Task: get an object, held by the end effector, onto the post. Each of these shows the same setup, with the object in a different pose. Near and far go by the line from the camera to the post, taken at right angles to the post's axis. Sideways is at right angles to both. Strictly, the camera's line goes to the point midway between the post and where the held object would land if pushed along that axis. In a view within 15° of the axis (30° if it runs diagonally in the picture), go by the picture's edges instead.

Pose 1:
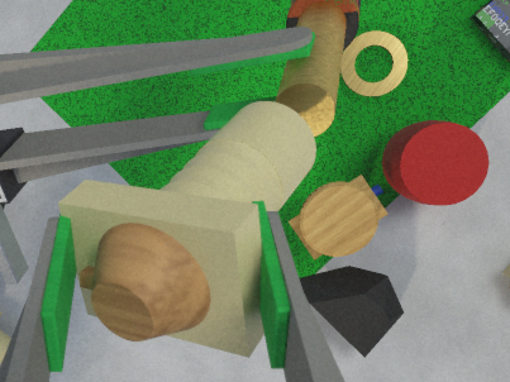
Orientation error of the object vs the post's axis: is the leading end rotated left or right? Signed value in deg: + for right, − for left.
16
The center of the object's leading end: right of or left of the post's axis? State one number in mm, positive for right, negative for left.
-6
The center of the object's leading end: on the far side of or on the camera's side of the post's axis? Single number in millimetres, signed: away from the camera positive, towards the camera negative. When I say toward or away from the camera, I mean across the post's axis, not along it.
3
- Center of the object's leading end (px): [271, 143]
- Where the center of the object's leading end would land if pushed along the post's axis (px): [278, 116]

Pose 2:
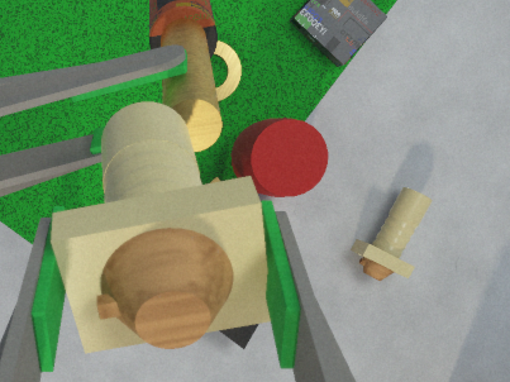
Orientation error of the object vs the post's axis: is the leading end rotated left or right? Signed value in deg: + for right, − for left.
-4
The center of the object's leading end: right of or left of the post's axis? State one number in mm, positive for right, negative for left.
-12
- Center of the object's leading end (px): [145, 142]
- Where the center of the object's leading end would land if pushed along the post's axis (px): [145, 126]

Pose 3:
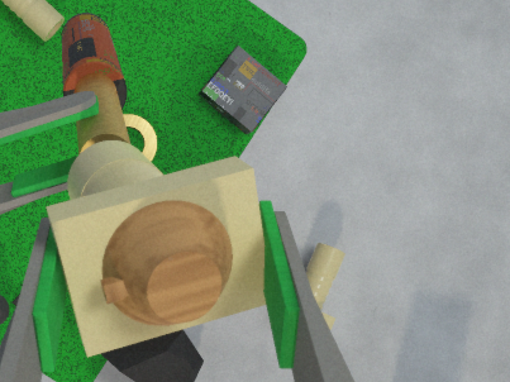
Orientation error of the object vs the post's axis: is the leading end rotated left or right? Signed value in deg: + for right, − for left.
-8
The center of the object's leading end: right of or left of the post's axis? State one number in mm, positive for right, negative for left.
0
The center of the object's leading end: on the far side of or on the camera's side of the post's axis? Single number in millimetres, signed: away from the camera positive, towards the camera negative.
0
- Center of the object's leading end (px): [110, 182]
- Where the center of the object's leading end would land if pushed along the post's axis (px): [106, 160]

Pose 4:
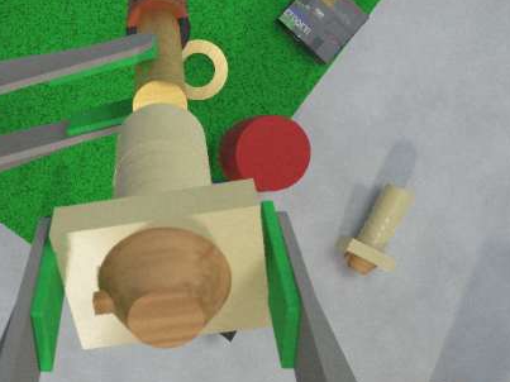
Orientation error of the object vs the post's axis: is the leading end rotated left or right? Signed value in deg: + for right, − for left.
0
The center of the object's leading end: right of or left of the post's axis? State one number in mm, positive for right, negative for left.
0
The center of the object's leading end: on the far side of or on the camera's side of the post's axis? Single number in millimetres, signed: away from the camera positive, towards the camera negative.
0
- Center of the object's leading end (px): [160, 143]
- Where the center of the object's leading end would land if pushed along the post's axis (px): [160, 106]

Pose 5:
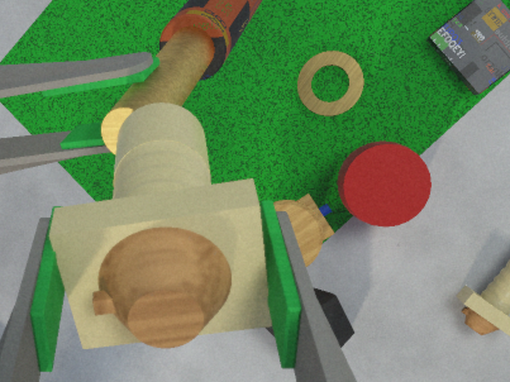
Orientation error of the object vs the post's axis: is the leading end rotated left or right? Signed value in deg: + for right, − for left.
-14
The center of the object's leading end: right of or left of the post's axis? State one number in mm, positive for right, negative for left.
8
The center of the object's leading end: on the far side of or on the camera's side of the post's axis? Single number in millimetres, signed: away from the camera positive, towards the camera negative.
-6
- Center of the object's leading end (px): [160, 143]
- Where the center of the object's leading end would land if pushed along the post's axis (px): [166, 135]
